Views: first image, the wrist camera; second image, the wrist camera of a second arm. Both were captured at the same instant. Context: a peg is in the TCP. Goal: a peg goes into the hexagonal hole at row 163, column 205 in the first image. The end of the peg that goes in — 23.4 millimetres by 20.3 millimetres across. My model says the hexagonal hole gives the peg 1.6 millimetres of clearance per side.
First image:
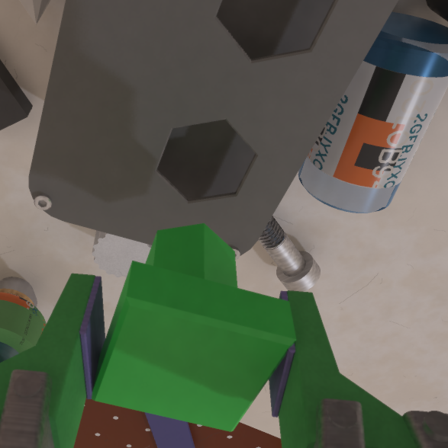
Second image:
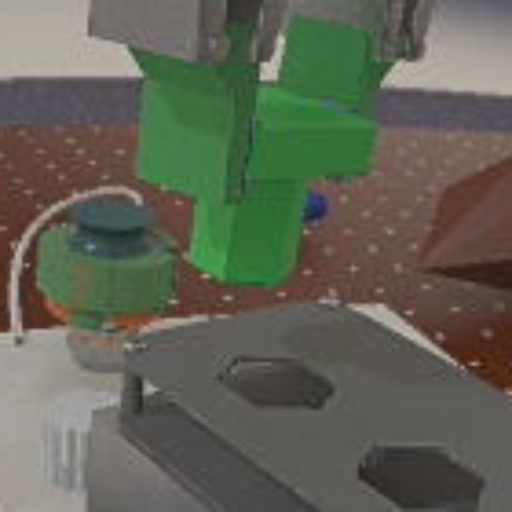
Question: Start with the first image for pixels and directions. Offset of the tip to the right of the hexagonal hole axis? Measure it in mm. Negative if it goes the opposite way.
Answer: -5.6
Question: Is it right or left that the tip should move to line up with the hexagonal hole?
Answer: right
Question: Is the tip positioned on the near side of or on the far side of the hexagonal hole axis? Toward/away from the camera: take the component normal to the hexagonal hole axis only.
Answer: far side
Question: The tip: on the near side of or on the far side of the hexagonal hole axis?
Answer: far side
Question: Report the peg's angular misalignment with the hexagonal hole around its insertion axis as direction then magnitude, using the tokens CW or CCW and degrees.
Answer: CCW 2
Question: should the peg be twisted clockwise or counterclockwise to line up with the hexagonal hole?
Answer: clockwise
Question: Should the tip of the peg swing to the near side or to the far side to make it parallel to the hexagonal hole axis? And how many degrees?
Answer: near side, 1°
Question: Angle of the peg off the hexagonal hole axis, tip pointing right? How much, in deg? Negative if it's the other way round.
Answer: +2
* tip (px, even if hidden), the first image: x=189, y=254
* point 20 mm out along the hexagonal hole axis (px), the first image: x=209, y=206
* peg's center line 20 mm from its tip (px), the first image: x=187, y=311
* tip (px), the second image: x=240, y=269
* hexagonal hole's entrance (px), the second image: x=278, y=380
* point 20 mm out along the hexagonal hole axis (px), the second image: x=291, y=295
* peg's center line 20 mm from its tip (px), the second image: x=255, y=181
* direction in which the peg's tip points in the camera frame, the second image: [-0.16, 0.87, 0.46]
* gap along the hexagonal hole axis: 19.8 mm
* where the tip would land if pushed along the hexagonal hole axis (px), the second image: x=230, y=351
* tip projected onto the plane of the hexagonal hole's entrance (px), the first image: x=188, y=209
